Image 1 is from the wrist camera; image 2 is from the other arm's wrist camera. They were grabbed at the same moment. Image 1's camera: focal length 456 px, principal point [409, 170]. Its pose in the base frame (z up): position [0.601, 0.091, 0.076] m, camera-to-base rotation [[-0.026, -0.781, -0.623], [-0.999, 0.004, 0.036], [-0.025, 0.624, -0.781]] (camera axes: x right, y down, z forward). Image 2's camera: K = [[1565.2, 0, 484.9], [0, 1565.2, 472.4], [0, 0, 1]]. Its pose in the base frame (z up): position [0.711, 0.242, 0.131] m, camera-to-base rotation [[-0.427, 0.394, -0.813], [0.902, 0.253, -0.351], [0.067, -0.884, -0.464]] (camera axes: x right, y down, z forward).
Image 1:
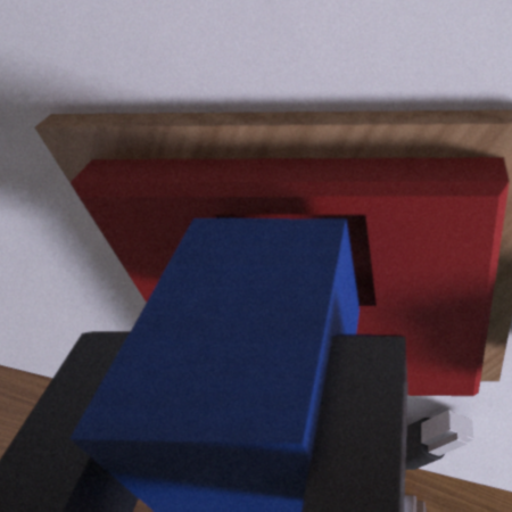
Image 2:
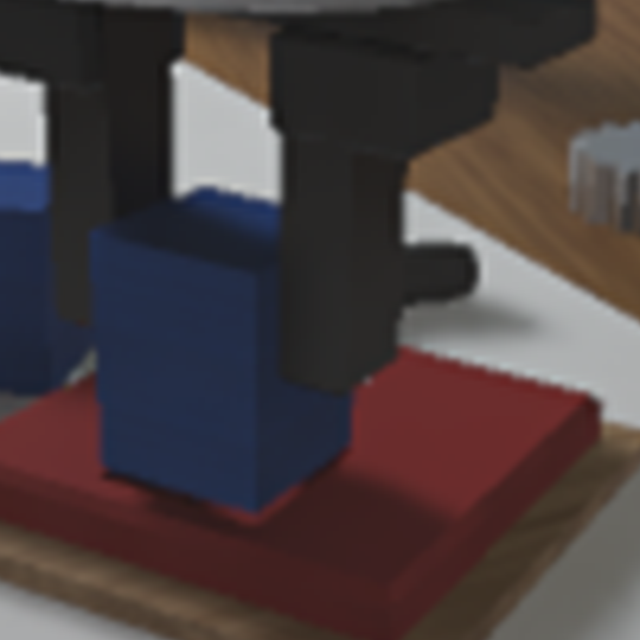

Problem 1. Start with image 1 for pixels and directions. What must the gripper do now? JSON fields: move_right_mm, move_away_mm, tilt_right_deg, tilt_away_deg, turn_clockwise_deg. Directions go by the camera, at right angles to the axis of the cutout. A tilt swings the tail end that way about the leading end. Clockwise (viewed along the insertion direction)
{"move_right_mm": 3.4, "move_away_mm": 2.2, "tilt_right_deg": 0, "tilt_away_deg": 0, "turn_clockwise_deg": 0}
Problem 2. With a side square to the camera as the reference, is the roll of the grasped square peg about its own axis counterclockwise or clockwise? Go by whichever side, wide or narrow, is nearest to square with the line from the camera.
counterclockwise
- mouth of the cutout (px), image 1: [302, 264]
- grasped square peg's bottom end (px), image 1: [284, 268]
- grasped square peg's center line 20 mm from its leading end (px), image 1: [254, 364]
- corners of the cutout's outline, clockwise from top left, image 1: [214, 214], [365, 214], [376, 306], [251, 305]
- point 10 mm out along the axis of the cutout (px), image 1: [292, 304]
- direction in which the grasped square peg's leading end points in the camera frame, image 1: [0.03, -0.62, 0.78]
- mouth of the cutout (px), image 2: [228, 463]
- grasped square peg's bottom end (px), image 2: [229, 453]
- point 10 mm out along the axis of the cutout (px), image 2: [227, 406]
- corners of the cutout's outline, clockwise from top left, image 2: [96, 476], [204, 408], [353, 450], [256, 526]
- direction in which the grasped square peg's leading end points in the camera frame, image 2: [-0.07, 0.88, 0.46]
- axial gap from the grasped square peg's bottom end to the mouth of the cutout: 4 mm
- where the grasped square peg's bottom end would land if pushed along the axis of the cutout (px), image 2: [230, 475]
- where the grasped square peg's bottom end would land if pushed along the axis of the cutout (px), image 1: [288, 254]
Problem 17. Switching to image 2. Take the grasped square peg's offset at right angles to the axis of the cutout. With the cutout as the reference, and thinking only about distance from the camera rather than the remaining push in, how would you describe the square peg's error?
Closer to the camera than the target
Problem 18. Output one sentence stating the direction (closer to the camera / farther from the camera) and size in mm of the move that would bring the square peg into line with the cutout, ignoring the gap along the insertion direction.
Move it 4 mm farther from the camera.
